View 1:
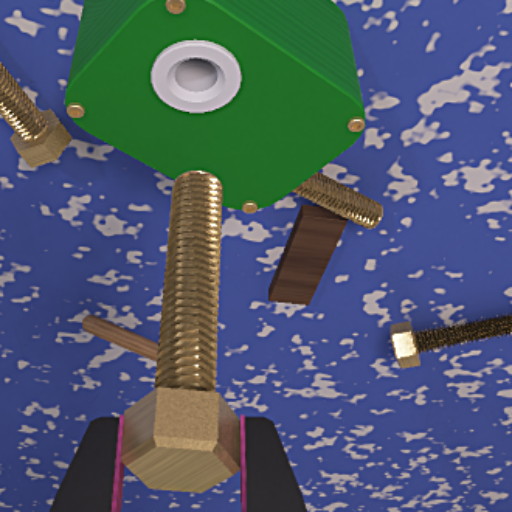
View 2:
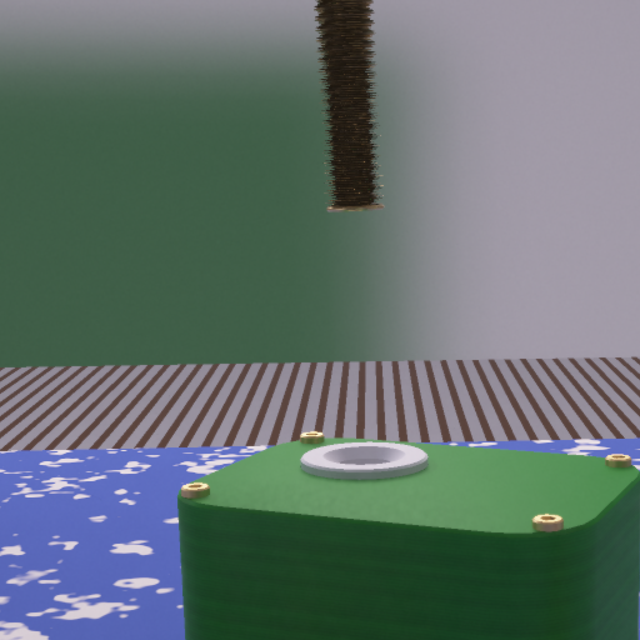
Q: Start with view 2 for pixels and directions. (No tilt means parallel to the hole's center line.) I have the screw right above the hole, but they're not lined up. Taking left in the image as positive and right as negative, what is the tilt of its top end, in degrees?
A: 2°
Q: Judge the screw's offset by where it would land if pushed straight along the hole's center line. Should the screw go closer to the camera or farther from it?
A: Closer
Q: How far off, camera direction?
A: 6.7 mm too far from the camera.
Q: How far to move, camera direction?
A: 6.7 mm toward the camera.
